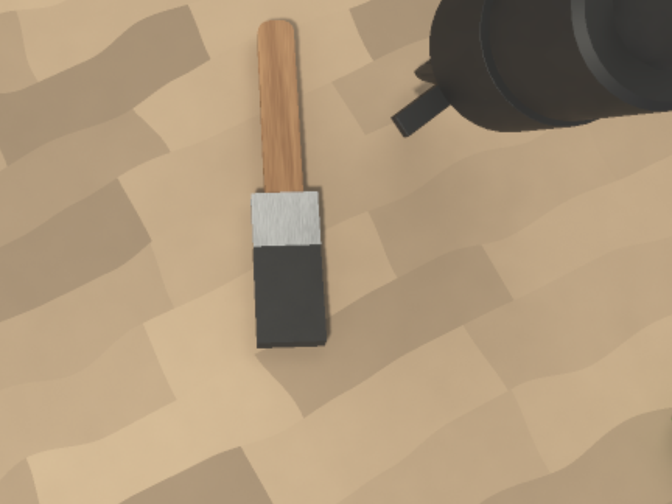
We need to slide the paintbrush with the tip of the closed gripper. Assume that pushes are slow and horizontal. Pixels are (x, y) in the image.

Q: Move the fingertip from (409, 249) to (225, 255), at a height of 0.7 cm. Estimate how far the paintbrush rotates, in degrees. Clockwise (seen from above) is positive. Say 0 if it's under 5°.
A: 30
